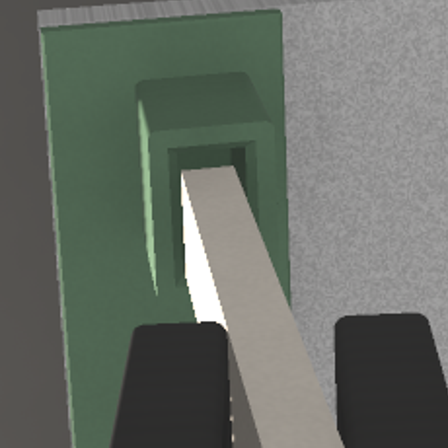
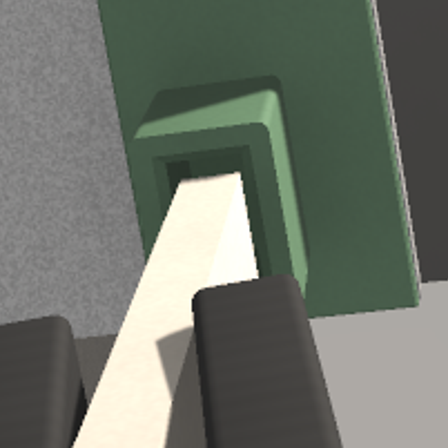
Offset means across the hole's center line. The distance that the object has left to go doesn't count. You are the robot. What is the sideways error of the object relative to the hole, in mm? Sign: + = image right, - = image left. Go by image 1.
-1 mm
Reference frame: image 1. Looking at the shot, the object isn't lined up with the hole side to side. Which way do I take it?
Right
